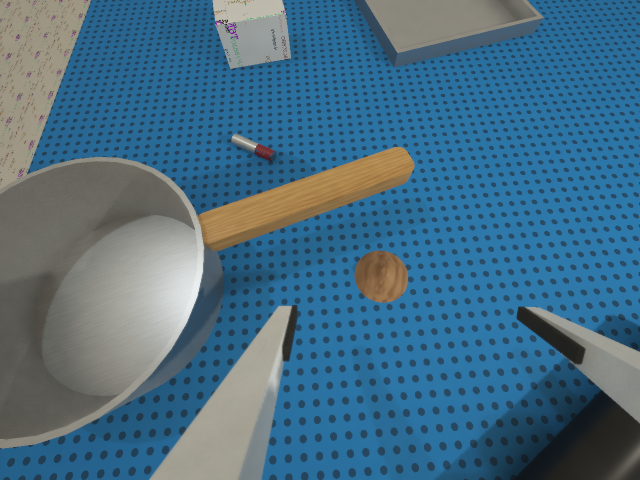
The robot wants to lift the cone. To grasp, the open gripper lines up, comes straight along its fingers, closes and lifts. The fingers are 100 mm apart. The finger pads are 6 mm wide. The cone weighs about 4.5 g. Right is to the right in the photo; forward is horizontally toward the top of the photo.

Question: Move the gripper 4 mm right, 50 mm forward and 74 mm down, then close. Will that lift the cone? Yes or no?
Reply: No

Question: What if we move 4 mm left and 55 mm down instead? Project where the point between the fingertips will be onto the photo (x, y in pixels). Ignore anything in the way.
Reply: [376, 322]

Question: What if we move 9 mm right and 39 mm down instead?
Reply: [404, 320]

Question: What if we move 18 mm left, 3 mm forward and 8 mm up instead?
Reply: [369, 302]
